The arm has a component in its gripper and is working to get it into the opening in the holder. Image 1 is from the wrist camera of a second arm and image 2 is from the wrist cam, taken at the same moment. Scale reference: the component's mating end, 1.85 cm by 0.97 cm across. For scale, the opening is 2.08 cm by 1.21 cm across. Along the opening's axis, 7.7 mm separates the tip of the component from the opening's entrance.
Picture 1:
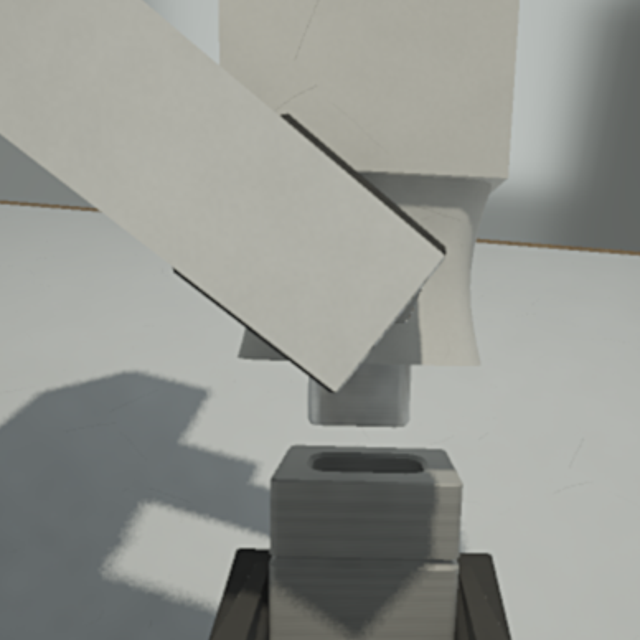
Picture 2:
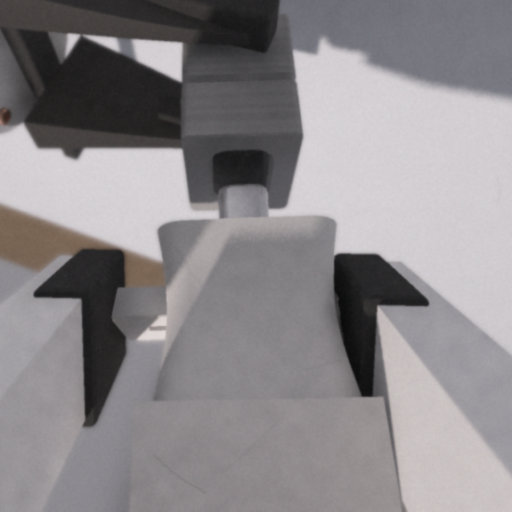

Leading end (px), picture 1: [358, 421]
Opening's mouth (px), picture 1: [367, 462]
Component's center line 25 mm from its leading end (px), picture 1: [362, 284]
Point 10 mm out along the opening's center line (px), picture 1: [369, 409]
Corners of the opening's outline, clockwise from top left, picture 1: [315, 452], [420, 454], [426, 473], [308, 470]
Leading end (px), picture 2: [242, 205]
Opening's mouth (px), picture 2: [240, 177]
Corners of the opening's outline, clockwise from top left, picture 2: [211, 153], [271, 151], [264, 199], [213, 200]
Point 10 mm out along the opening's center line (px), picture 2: [242, 219]
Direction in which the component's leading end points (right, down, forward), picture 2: [-0.01, -0.88, 0.48]
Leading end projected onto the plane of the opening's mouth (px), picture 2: [240, 173]
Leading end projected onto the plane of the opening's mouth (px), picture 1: [357, 461]
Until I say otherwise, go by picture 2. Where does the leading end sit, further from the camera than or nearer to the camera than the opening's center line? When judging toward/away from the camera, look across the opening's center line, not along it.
Nearer
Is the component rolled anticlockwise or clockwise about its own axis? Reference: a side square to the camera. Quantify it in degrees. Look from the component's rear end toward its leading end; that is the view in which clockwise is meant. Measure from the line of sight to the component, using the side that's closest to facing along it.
1.6° clockwise
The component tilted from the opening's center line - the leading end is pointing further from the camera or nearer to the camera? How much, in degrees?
0.0°
